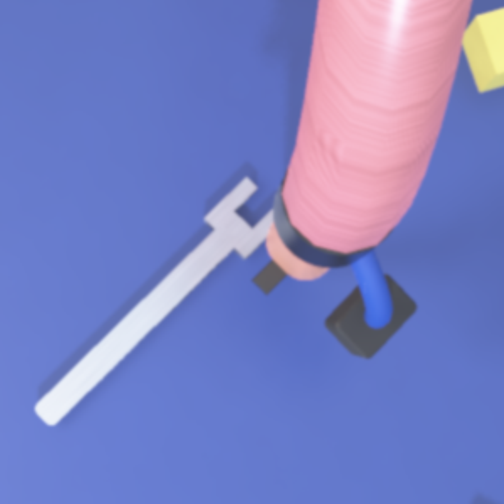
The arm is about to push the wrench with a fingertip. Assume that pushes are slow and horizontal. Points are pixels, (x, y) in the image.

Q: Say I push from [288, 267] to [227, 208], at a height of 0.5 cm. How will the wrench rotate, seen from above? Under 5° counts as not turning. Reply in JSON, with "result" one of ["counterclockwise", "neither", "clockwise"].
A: {"result": "counterclockwise"}
